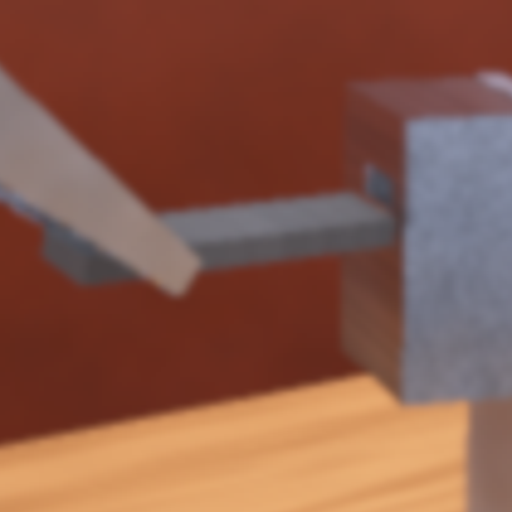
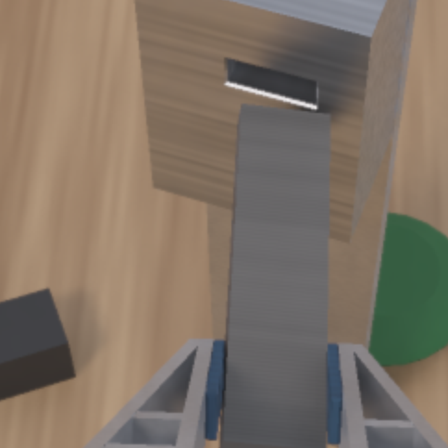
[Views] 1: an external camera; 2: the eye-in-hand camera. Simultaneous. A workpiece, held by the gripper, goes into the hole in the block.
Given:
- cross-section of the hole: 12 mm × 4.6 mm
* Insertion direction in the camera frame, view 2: [0.33, -0.82, 0.46]

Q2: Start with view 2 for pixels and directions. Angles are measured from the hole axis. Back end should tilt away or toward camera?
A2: away
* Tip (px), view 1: (371, 218)
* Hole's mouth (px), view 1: (379, 188)
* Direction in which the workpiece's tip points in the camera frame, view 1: [0.79, -0.04, 0.62]
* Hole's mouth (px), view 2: (270, 83)
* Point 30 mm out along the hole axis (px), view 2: (187, 267)
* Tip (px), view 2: (283, 119)
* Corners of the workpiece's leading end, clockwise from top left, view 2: (241, 103), (330, 114), (324, 135), (237, 124)

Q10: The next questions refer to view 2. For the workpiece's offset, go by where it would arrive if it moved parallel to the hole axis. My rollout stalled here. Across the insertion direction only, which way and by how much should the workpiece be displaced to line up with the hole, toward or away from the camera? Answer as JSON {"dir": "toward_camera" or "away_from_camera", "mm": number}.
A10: {"dir": "toward_camera", "mm": 3.1}

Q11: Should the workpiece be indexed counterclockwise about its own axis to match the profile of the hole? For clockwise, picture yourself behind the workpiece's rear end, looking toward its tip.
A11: Yes

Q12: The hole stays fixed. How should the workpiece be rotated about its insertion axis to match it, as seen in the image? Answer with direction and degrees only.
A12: counterclockwise 8 degrees
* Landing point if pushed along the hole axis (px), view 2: (288, 108)
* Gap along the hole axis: 1.9 mm

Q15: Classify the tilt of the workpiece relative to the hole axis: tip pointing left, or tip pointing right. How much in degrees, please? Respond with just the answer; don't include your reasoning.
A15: 16° left

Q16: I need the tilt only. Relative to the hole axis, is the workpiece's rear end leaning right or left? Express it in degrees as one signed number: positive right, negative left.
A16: 16
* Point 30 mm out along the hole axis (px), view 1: (175, 200)
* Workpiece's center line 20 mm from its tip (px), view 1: (252, 233)

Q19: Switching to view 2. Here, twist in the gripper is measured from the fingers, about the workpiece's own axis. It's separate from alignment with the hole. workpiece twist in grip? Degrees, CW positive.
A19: +8°

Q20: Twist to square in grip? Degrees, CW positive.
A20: -8°
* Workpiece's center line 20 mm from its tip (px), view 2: (279, 244)
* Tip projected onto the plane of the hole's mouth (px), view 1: (384, 218)
